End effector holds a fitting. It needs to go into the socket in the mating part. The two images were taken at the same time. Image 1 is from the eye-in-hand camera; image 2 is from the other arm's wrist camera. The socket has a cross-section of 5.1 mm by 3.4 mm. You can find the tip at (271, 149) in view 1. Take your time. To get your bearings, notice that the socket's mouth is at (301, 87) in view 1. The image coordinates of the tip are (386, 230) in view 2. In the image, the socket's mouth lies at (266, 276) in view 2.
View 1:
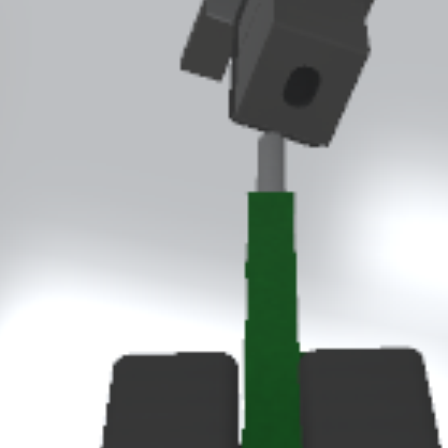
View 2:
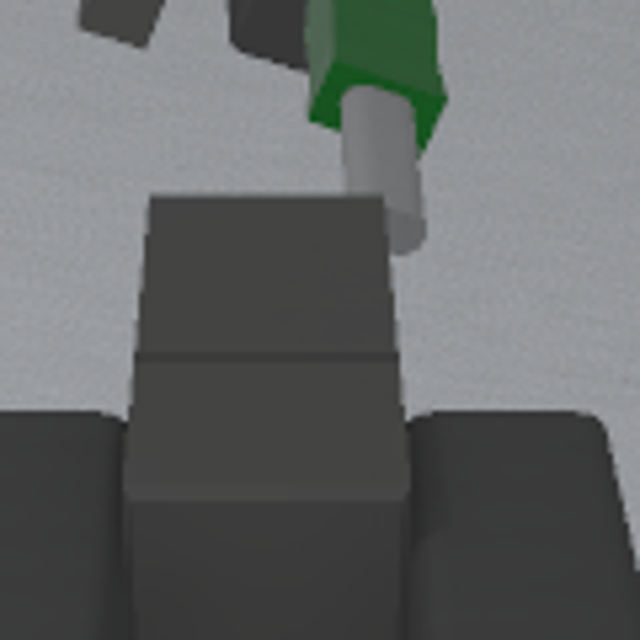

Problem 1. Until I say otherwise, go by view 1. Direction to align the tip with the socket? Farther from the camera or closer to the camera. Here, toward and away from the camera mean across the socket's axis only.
closer
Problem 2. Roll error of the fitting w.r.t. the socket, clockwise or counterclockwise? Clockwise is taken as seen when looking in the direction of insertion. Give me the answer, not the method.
counterclockwise
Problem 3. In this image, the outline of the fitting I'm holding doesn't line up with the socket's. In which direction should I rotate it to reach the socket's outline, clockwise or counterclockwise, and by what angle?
Clockwise, 21°.
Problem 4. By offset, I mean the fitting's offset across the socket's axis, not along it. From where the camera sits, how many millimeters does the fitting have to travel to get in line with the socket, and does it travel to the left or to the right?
3.3 mm, to the right
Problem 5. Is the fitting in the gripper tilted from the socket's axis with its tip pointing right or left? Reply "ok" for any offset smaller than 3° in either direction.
ok
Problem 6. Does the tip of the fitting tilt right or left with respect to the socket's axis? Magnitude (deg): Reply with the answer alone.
0°
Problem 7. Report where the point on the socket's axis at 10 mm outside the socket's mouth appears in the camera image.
(303, 137)
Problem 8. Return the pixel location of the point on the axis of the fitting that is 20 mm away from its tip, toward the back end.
(271, 269)
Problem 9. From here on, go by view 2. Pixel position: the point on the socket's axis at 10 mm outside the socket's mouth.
(266, 177)
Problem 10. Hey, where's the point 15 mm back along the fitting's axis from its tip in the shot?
(375, 95)
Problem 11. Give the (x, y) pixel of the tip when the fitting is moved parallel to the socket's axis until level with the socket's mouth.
(389, 260)
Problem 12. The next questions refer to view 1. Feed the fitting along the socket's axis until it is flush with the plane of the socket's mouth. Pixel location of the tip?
(271, 135)
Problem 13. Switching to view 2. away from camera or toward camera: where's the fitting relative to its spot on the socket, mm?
toward camera, 0.7 mm
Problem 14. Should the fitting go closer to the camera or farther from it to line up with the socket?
Farther
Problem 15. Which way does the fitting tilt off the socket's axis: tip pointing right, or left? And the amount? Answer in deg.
0°
